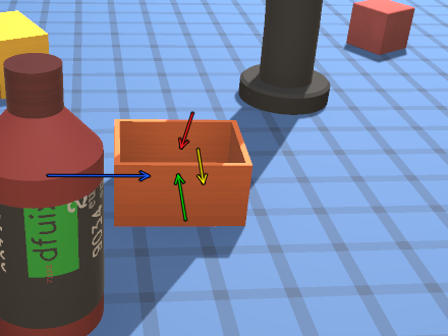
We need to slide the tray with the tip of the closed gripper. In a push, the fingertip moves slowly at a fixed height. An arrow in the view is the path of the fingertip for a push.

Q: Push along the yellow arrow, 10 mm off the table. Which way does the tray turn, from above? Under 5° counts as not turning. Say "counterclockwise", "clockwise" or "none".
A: clockwise
